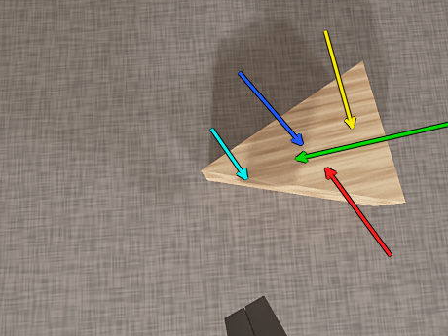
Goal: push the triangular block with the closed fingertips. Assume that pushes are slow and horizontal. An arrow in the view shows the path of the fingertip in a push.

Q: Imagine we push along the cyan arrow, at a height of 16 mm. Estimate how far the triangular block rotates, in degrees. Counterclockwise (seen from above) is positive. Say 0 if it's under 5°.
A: 32
